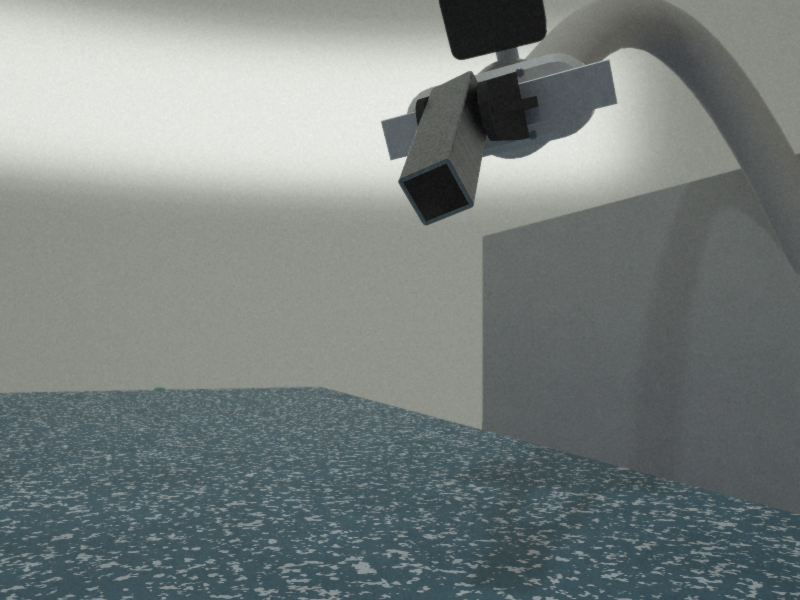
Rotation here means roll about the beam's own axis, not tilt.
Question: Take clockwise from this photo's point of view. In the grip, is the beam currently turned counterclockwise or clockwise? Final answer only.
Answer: counterclockwise

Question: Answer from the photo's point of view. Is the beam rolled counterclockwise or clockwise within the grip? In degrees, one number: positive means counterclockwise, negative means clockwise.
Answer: 10

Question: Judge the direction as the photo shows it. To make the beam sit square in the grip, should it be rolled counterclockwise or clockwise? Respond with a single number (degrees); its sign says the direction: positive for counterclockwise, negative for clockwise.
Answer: -10
